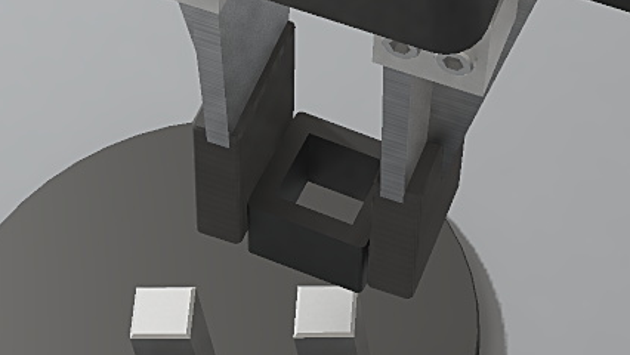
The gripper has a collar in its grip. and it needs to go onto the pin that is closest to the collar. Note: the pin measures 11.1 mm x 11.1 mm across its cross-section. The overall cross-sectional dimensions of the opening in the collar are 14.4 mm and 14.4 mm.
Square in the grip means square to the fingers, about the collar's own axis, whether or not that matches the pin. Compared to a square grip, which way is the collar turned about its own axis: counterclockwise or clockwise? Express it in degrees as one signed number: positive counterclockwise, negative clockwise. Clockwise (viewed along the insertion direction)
-3
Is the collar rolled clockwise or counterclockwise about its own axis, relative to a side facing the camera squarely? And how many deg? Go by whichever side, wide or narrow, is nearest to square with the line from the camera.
22° clockwise
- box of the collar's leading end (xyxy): [245, 158, 409, 295]
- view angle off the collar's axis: 33°
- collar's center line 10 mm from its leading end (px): [329, 194]
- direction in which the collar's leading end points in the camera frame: [-0.11, 0.57, 0.81]
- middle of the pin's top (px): [325, 309]
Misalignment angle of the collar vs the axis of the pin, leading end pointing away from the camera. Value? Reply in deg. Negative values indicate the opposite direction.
+2
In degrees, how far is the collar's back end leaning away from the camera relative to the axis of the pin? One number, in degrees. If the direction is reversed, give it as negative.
-2
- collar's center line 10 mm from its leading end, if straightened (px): [322, 194]
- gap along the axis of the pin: 23.1 mm
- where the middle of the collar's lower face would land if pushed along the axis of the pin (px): [341, 294]
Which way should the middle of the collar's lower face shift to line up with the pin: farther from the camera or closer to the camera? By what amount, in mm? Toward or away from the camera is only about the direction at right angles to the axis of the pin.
2.5 mm closer
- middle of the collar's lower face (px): [328, 225]
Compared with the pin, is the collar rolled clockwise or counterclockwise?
clockwise
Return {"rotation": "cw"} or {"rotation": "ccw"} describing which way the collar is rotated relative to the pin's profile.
{"rotation": "cw"}
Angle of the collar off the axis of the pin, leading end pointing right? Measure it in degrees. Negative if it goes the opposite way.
-7
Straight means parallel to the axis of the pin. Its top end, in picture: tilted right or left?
right
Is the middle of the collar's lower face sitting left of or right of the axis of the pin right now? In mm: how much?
3.5 mm right
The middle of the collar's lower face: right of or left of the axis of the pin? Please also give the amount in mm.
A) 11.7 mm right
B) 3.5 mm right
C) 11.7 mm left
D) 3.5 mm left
B
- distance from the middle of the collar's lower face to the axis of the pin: 4.3 mm
